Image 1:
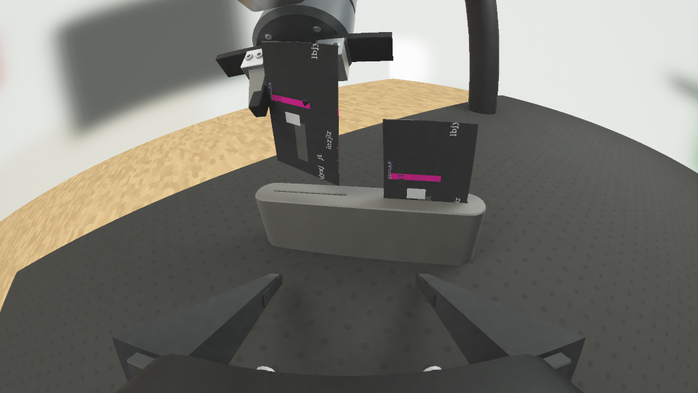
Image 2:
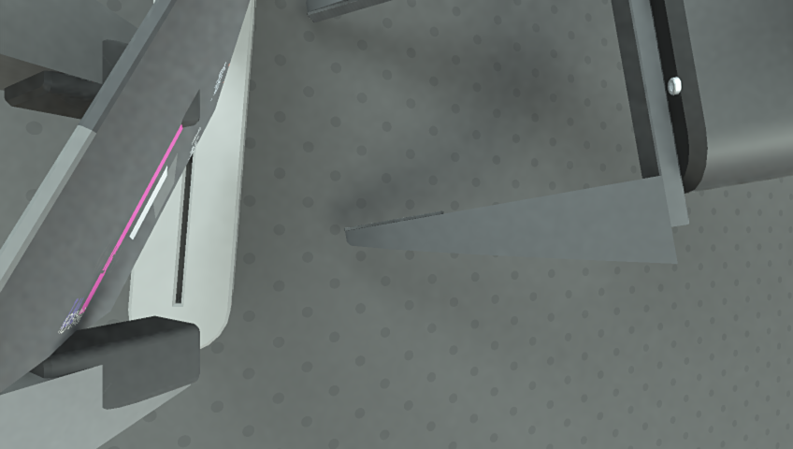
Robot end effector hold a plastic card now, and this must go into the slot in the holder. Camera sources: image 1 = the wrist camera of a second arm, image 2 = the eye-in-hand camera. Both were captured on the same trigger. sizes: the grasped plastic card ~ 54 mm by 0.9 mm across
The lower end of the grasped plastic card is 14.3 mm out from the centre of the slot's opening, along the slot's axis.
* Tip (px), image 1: (306, 172)
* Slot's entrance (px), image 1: (307, 192)
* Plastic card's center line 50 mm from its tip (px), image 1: (299, 103)
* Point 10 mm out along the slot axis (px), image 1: (305, 179)
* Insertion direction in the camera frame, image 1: [0.07, 0.85, 0.53]
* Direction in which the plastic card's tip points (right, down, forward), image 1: [-0.01, 0.74, 0.67]
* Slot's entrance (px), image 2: (185, 205)
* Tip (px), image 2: (164, 202)
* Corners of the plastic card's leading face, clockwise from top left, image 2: (209, 112), (212, 114), (113, 305), (109, 303)
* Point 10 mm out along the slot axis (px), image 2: (180, 203)
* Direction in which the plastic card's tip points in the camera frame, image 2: [-0.49, 0.10, 0.87]
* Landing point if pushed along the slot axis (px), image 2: (174, 204)
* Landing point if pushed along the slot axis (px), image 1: (309, 190)

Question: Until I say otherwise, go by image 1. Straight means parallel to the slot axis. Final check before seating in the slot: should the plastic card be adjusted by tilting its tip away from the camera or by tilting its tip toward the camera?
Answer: It should be adjusted by tilting its tip 11° toward the camera.

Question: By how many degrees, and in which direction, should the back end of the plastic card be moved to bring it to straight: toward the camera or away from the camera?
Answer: 11°, away from the camera

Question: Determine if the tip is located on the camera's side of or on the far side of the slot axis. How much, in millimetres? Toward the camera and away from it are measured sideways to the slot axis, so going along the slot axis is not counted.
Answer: Far side, 2.5 mm

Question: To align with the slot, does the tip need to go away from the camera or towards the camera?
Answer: Towards

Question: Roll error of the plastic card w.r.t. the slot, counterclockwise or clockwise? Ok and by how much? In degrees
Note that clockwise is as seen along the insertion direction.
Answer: Clockwise, 19°

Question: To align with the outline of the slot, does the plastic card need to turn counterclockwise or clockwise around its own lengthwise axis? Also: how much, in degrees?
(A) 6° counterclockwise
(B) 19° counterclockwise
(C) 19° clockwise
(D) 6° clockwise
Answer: B

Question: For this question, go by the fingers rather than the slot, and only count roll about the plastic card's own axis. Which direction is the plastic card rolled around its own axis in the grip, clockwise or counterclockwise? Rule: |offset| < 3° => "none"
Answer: Clockwise

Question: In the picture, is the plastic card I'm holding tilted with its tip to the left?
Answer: Yes

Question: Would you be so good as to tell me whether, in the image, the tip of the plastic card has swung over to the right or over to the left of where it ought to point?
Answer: It has swung 2° over to the left.

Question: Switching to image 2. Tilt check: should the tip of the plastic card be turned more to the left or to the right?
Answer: right

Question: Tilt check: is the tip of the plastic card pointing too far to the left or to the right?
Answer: left
